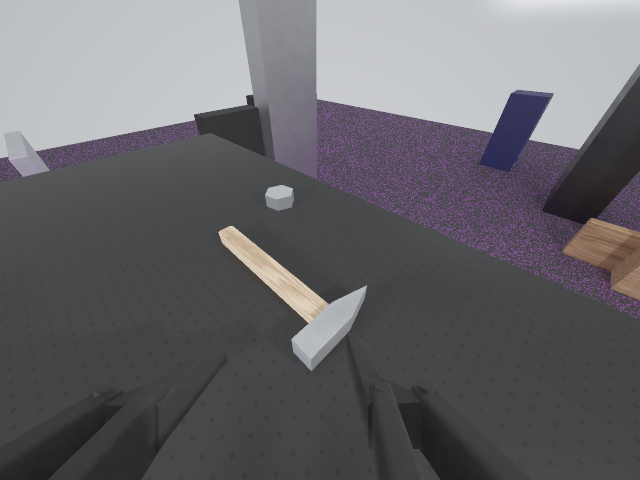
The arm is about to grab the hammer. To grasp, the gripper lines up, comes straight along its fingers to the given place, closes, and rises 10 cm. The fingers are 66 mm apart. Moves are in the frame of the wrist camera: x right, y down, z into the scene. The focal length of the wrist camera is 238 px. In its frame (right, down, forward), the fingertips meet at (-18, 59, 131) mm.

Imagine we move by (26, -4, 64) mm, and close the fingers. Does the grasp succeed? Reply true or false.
false

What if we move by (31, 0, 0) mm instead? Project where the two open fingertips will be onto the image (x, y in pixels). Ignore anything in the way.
(283, 347) and (403, 346)

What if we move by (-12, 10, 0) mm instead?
(204, 366) and (324, 365)

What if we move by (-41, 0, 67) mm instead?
(209, 311) and (288, 310)

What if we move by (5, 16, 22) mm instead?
(248, 355) and (351, 355)

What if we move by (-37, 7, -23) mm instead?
(125, 386) and (271, 385)

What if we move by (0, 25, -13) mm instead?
(216, 408) and (349, 407)

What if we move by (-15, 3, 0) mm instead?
(199, 353) and (319, 352)

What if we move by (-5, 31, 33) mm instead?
(237, 370) and (333, 369)
